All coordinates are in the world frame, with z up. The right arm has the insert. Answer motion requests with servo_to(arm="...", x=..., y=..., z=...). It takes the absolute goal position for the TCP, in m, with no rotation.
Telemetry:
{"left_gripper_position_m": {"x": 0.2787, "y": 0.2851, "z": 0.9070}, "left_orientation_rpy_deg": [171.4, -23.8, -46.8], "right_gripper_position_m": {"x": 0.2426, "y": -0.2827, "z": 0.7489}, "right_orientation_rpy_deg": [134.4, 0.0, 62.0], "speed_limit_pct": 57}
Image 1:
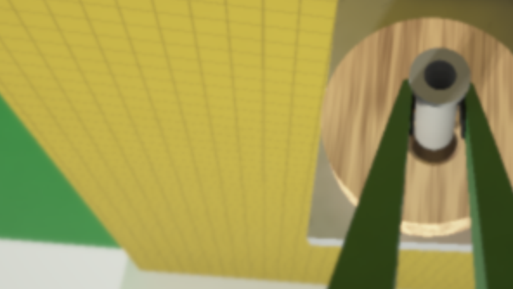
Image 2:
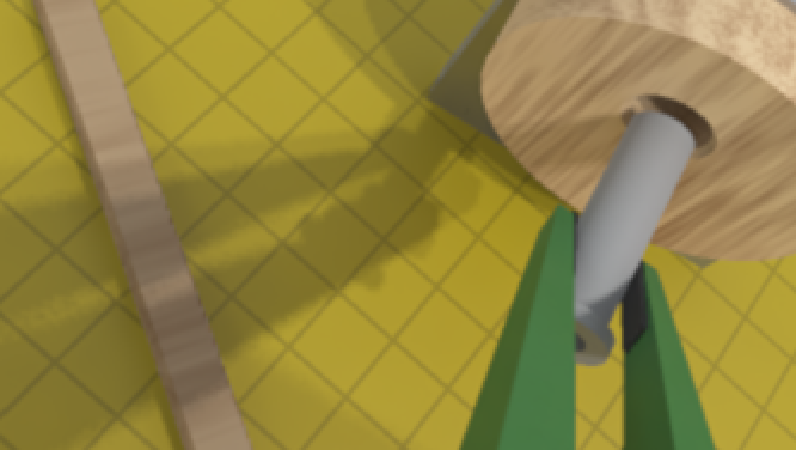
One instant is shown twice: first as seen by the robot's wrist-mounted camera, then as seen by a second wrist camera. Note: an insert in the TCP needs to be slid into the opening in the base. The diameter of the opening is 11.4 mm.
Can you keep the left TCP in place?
servo_to(arm="left", x=0.2787, y=0.2851, z=0.9070)
